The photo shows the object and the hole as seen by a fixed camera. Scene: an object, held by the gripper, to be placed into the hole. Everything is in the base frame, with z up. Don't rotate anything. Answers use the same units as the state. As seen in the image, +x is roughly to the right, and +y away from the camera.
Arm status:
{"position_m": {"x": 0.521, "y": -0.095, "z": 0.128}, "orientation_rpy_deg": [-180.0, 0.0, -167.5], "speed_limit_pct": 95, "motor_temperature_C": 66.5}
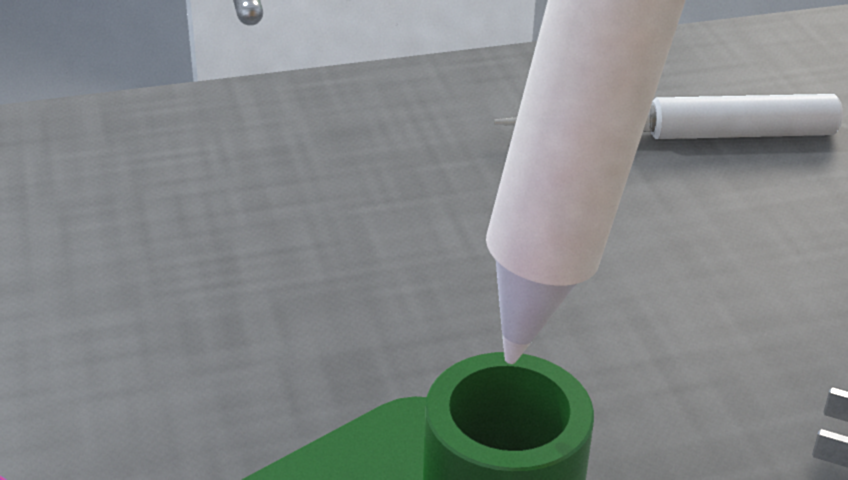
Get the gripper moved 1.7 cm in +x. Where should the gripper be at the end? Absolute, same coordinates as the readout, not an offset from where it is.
{"x": 0.538, "y": -0.095, "z": 0.128}
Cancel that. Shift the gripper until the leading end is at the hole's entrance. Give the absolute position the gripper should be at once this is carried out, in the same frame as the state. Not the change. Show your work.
Now at {"x": 0.521, "y": -0.095, "z": 0.128}
Move by {"x": 0.000, "y": 0.000, "z": -0.010}
x: 0.521 + 0.000 = 0.521
y: -0.095 + 0.000 = -0.095
z: 0.128 - 0.010 = 0.118
=> {"x": 0.521, "y": -0.095, "z": 0.118}
